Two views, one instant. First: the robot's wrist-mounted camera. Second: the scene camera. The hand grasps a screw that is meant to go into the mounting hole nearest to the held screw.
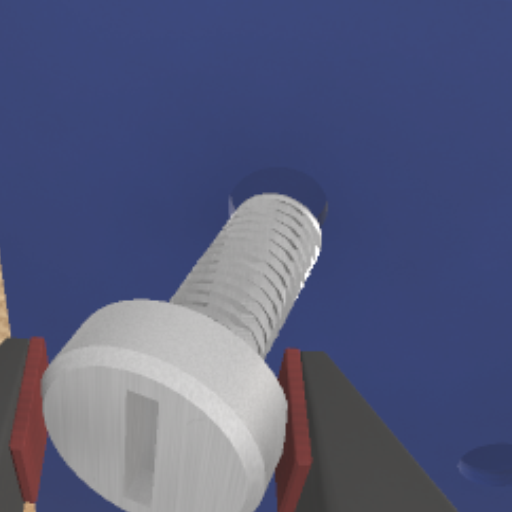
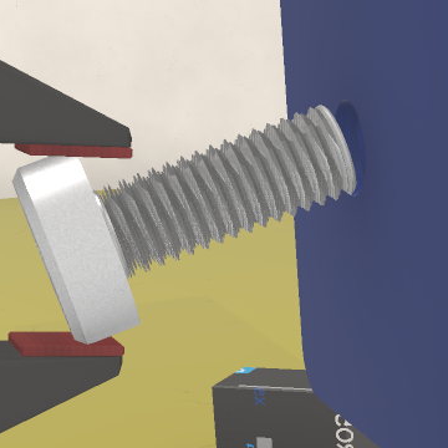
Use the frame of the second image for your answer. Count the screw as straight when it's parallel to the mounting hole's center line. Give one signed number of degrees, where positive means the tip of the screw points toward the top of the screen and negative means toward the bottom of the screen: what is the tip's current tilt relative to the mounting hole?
14.8
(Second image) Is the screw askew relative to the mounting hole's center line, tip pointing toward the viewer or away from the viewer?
Toward
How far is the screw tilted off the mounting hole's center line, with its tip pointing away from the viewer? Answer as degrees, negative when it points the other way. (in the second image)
-5.7
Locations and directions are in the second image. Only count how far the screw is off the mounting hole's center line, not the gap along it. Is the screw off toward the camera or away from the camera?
toward the camera
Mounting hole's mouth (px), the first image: (277, 209)
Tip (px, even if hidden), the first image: (276, 233)
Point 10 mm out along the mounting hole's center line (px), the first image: (273, 239)
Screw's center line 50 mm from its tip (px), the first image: (178, 391)
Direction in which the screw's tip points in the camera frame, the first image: [0.46, -0.62, 0.64]
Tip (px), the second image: (338, 147)
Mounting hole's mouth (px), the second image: (349, 147)
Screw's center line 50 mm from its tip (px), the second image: (110, 234)
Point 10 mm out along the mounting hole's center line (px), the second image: (303, 152)
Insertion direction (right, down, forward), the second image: [0.95, -0.12, 0.27]
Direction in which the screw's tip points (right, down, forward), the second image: [0.92, -0.36, 0.15]
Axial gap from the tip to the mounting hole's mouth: 0.3 cm
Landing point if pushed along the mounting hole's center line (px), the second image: (354, 146)
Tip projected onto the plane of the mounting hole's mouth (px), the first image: (277, 223)
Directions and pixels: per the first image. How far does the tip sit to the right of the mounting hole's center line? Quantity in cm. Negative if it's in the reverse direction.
0.0
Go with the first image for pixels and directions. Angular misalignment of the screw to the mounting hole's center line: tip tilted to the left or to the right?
Right
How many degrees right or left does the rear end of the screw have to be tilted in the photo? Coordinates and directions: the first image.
15.0° right.
